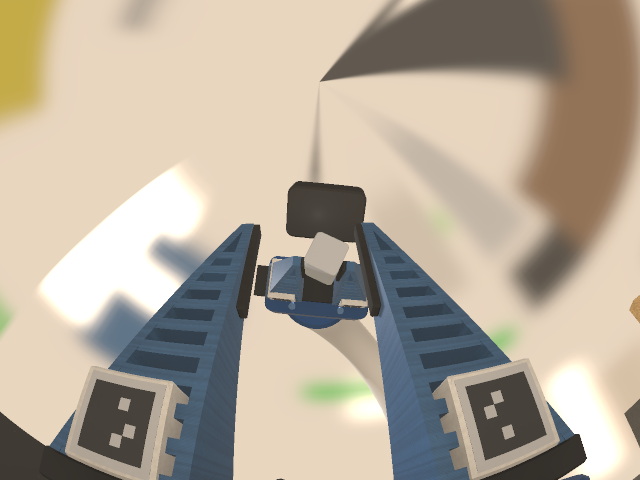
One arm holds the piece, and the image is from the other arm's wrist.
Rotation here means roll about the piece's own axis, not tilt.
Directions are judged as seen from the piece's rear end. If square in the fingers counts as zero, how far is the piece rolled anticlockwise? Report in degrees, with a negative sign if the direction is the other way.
20
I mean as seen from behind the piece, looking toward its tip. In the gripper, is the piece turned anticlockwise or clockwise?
anticlockwise
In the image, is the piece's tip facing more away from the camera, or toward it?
toward
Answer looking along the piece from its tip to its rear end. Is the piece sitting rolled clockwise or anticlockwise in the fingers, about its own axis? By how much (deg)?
clockwise, 20°
